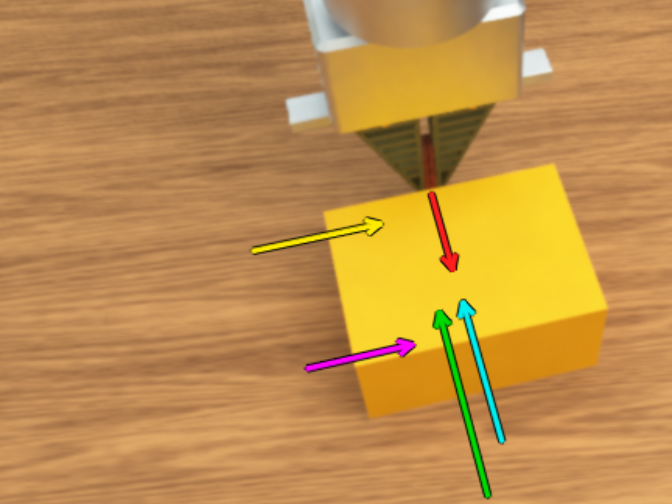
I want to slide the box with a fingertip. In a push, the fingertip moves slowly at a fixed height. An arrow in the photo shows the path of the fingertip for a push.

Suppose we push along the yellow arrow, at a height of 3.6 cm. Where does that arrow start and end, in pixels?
From (253, 250) to (379, 224)

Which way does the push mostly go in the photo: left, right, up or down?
right

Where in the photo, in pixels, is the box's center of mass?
(462, 290)

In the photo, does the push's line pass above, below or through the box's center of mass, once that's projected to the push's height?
Above it

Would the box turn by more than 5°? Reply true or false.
true
